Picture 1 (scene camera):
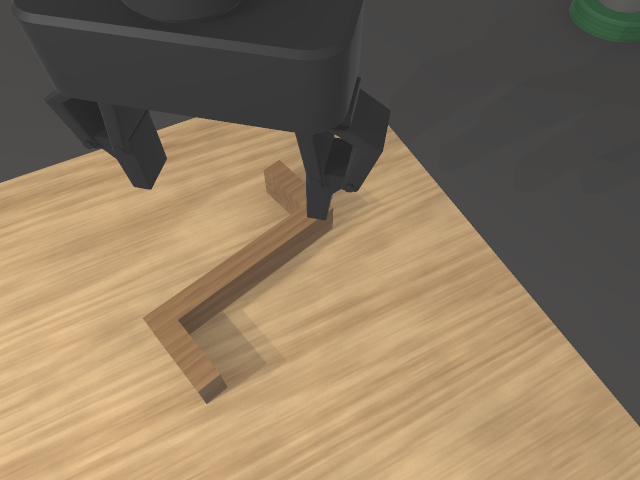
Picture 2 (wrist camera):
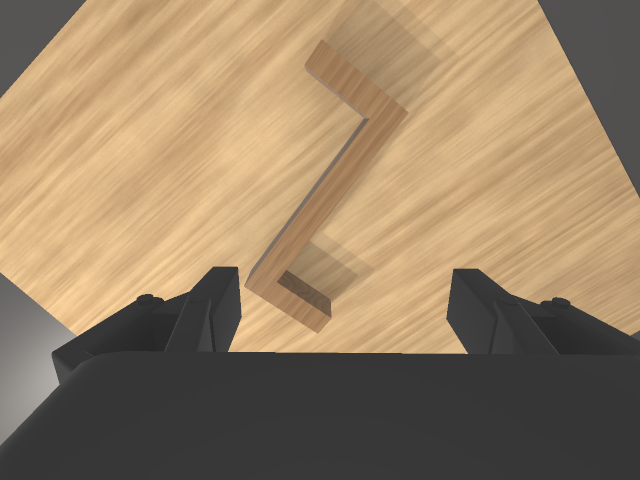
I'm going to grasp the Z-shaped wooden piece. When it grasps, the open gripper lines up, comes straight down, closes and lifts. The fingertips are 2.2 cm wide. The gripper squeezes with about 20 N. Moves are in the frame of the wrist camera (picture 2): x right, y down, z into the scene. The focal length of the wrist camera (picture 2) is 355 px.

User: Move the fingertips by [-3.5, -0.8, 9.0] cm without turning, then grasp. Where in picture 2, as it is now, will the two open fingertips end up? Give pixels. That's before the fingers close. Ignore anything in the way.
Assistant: [216, 259] and [343, 260]

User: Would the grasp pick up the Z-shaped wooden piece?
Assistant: No.

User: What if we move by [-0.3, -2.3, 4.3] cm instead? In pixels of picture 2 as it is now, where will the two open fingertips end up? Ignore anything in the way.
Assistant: [254, 234] and [413, 235]

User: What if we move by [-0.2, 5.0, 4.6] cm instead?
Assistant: [256, 376] and [414, 377]

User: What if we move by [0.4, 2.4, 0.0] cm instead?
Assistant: [249, 354] and [459, 355]

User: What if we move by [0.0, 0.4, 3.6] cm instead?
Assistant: [256, 289] and [422, 290]

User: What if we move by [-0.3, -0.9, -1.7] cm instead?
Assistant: [221, 274] and [459, 276]

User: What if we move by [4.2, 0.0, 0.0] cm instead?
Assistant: [350, 293] and [559, 294]

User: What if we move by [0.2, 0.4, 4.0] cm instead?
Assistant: [262, 289] and [425, 291]

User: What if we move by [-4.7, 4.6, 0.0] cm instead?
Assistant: [117, 413] and [326, 414]
